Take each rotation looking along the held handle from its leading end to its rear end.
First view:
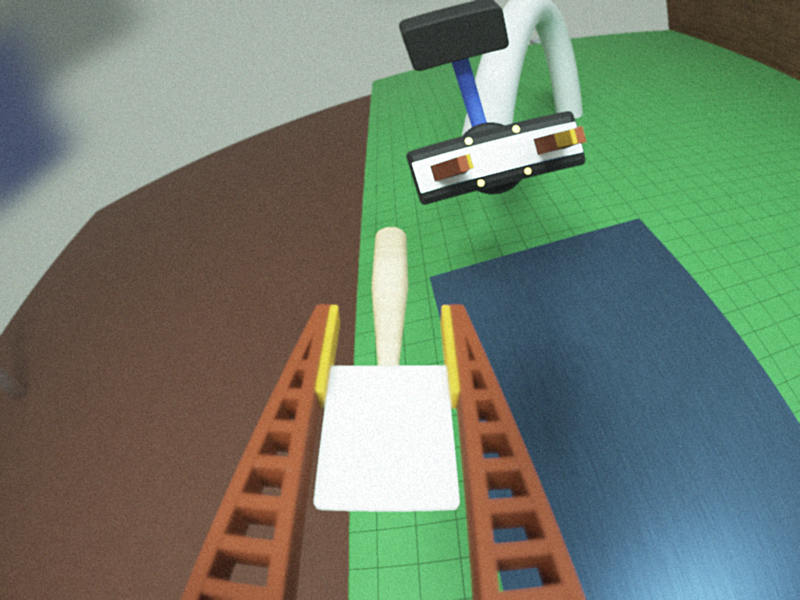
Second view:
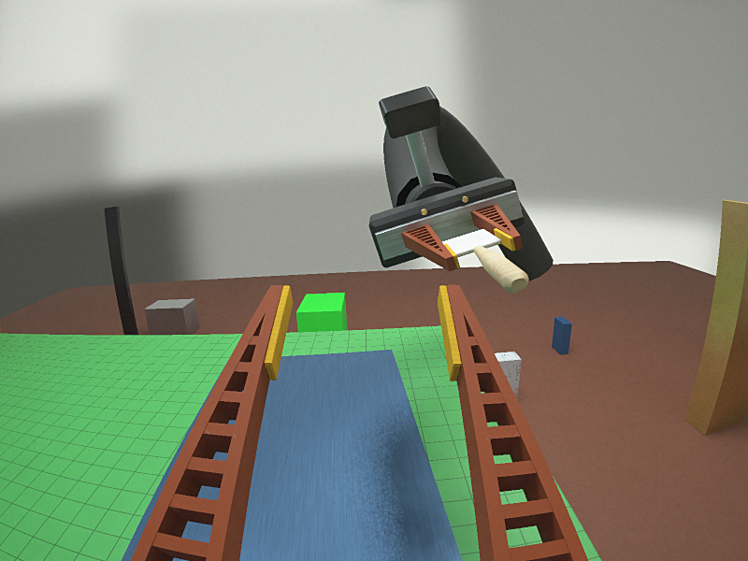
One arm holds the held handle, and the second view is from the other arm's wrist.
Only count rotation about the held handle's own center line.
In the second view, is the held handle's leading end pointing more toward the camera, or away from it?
toward

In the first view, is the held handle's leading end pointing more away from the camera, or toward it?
away

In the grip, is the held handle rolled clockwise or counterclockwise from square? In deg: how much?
0°
